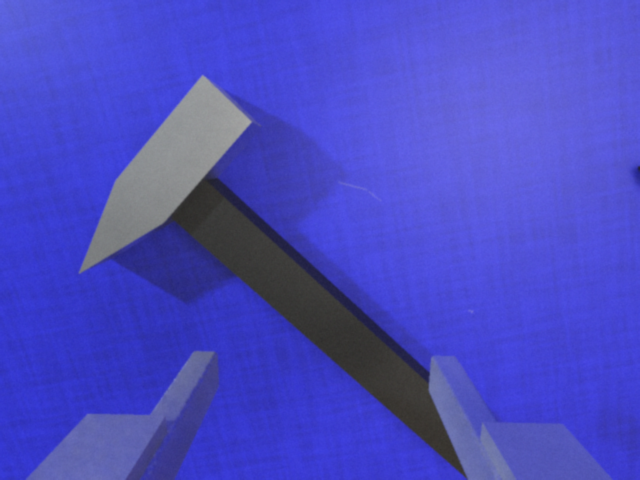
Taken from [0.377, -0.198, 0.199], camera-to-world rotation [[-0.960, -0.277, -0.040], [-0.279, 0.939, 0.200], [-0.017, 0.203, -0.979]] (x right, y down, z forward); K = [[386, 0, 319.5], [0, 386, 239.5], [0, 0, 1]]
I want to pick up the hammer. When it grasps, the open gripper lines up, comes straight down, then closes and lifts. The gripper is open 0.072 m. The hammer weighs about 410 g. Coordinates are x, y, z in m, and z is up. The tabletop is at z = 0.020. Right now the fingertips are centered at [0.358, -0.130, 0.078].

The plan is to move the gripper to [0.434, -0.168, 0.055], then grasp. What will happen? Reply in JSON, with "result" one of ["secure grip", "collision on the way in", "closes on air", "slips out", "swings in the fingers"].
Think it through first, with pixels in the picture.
Open fingertips: [63, 195] and [254, 197]
Their height above the table: 0.035 m
Way in: clear.
Between the pads: nothing. They close 0.010 m short of it.
Answer: {"result": "closes on air"}

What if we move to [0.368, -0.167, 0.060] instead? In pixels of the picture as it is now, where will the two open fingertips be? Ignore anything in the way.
[230, 249] and [424, 252]

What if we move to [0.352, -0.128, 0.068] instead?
[241, 361] and [435, 365]

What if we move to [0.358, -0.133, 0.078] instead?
[221, 360] and [431, 364]

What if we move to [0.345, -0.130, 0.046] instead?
[268, 337] and [438, 340]
